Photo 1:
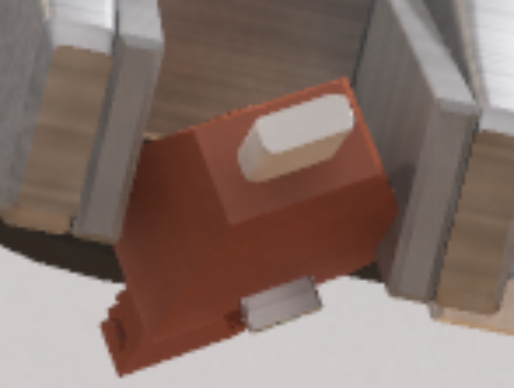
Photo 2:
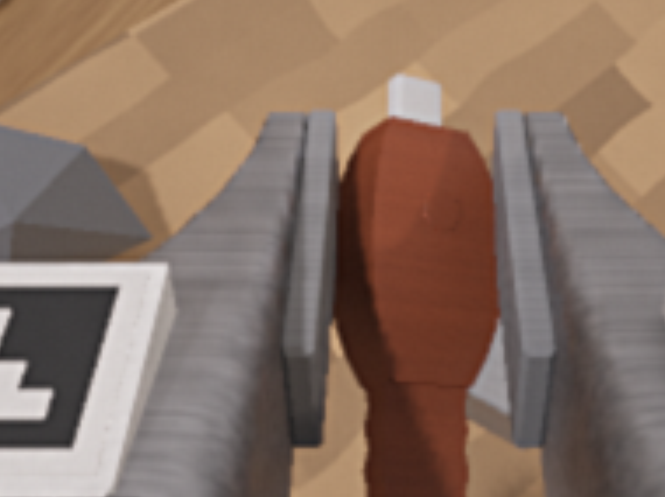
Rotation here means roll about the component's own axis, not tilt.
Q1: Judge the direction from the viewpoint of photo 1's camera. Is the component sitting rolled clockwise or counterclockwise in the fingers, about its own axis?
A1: Counterclockwise

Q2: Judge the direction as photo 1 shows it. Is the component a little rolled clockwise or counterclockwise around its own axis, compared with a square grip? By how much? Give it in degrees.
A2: 30 degrees counterclockwise

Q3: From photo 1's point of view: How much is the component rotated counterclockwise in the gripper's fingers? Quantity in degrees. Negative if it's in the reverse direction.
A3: 30
